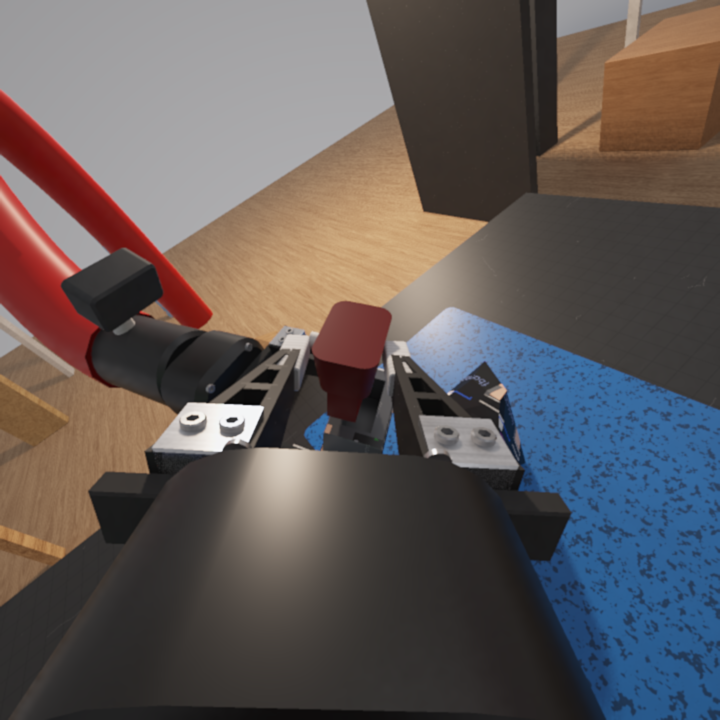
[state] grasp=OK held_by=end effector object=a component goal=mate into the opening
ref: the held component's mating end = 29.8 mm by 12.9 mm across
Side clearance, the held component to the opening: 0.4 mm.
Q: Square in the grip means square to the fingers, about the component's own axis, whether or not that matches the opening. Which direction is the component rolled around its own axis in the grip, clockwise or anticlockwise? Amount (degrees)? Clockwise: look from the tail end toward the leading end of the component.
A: 13° clockwise

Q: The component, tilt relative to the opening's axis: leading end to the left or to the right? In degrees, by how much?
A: 2° right

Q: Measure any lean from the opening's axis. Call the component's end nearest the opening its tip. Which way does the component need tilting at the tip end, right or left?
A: Left

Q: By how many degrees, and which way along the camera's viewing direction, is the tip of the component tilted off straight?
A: 5° toward the camera

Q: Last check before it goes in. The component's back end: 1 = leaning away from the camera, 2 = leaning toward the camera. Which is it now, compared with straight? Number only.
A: 1

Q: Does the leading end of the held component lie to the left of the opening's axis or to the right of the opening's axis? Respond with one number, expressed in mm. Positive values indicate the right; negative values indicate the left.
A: -8

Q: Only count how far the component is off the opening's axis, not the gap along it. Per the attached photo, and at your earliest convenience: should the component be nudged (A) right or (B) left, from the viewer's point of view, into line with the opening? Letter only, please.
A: A

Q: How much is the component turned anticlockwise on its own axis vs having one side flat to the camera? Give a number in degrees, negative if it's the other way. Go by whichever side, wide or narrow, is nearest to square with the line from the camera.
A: -11

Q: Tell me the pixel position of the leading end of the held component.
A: (349, 395)

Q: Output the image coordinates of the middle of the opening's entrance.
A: (364, 401)

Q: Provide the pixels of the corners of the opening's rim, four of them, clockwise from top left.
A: (359, 373), (385, 381), (370, 433), (341, 424)

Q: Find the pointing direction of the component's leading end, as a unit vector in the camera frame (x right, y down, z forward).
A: [-0.07, 0.70, 0.71]

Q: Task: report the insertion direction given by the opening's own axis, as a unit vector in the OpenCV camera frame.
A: [-0.10, 0.63, 0.77]

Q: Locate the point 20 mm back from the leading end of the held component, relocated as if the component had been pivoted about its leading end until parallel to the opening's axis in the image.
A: (353, 368)

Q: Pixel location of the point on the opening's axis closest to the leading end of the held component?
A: (365, 397)

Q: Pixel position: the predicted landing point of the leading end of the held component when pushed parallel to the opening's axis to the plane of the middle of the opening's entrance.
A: (349, 399)
